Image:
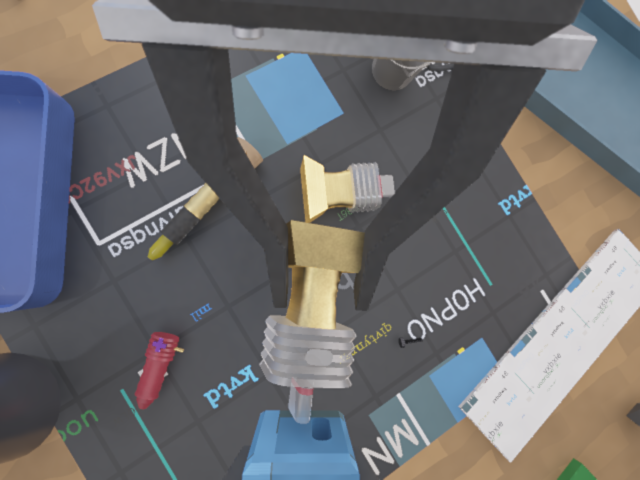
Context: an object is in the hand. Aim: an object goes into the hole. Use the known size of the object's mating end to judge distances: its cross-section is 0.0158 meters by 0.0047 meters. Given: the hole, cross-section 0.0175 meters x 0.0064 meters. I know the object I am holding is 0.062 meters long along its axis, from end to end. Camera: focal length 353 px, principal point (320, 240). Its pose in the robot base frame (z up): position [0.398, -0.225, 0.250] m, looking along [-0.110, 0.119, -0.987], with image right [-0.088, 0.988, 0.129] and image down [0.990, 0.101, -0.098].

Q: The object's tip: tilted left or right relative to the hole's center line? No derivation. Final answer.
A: left
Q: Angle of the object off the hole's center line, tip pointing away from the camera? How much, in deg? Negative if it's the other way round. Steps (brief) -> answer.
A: If it were straight, the object would be seen about 68° from end-on
It's seen about 71° from end-on
Its back end leans 71 - 68 = 3° away from the camera, so its tip points toward the camera
=> -3
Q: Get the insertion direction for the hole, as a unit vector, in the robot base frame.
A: [1.00, 0.07, -0.02]
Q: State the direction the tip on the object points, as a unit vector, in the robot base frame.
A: [1.00, -0.03, 0.01]
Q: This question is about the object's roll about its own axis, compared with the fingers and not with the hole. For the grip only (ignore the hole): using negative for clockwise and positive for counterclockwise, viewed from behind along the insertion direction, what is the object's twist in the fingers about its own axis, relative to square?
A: 14°
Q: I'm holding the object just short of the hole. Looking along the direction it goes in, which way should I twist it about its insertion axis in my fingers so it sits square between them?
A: Clockwise
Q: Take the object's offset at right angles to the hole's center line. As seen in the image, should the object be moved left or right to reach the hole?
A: Right
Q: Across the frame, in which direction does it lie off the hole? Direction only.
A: left
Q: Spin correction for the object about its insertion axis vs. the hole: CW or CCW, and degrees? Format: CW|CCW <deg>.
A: CW 14
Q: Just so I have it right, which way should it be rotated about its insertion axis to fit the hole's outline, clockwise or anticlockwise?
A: Clockwise
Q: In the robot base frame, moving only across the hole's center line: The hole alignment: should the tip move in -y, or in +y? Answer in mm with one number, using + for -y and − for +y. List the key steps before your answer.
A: Move right ≈ 7.9 mm, along [-0.07, 0.99, 0.11]
Move away from the camera ≈ 0.0 mm, along [-0.03, 0.11, -0.99]
y: 7.9 × 0.99 + 0.0 × 0.11 = 7.8 mm
=> -7.8
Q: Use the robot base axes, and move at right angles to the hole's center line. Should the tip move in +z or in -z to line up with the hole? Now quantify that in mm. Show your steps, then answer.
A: Move right ≈ 7.9 mm, along [-0.07, 0.99, 0.11]
Move away from the camera ≈ 0.0 mm, along [-0.03, 0.11, -0.99]
z: 7.9 × 0.11 + 0.0 × -0.99 = 0.9 mm
=> +z, 0.9 mm
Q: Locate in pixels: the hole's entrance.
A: (321, 428)
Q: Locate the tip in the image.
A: (298, 414)
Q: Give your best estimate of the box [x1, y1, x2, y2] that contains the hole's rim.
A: [311, 417, 331, 440]
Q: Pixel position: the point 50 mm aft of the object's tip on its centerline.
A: (315, 268)
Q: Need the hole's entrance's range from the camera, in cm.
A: 13.6 cm
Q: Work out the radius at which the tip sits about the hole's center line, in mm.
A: 7.9 mm
